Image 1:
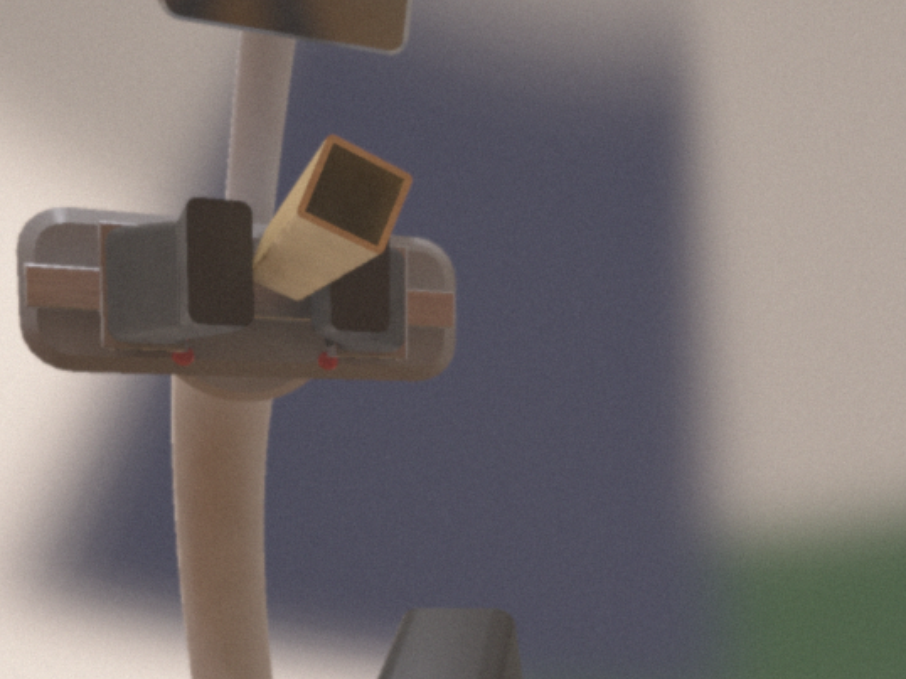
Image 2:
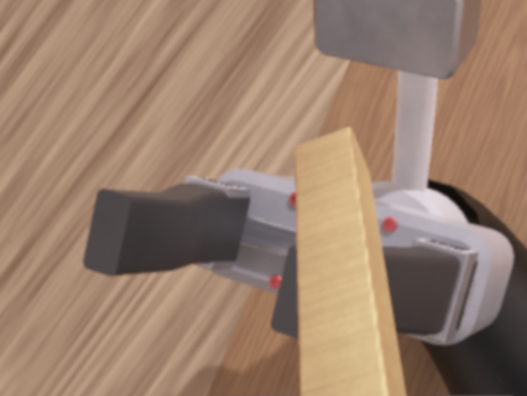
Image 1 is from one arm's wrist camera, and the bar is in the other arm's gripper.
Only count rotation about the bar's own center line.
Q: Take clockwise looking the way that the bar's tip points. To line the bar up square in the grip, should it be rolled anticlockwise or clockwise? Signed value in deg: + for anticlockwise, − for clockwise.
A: -22
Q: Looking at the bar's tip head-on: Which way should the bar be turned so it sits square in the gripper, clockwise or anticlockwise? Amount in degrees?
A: 22° anticlockwise
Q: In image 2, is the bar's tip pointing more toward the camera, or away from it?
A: away
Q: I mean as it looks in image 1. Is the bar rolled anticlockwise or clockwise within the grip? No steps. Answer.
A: clockwise
